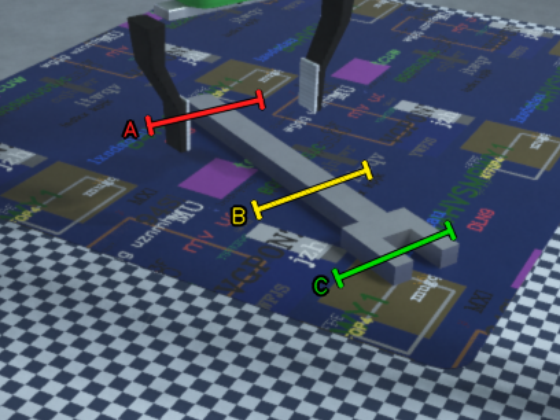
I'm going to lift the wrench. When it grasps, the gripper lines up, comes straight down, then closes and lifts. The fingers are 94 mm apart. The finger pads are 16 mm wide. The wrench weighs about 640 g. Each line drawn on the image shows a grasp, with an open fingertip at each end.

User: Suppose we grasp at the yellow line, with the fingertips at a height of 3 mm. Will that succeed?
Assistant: Yes.
